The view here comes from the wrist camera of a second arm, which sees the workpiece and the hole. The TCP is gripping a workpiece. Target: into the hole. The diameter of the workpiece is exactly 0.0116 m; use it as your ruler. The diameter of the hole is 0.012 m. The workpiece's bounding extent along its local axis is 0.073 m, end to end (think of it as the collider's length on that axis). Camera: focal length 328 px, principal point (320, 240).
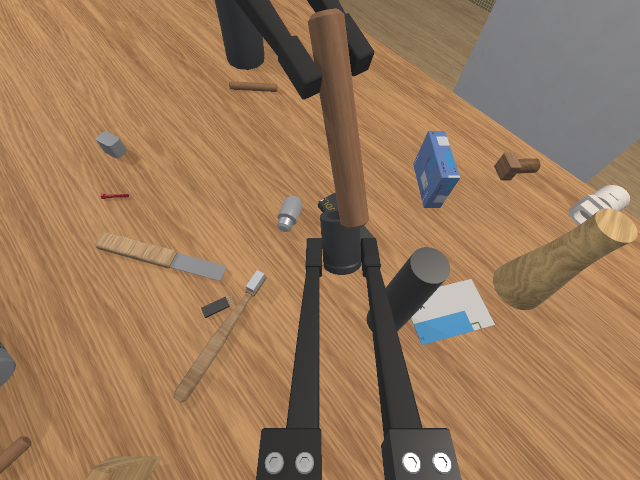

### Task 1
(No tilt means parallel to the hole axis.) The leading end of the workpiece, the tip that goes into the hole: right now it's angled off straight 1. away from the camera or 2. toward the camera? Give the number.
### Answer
1
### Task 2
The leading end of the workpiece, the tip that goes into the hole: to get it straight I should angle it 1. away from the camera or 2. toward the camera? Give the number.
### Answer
2
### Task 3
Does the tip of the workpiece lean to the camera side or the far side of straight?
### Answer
It leans to the far side, by 3°.
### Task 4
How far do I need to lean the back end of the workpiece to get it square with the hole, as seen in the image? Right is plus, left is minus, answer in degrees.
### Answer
6°
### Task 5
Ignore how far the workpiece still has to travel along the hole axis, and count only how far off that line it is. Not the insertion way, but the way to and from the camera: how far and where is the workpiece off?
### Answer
13.6 mm too close to the camera
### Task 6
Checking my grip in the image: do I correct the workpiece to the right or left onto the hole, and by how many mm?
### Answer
Left, 6.3 mm
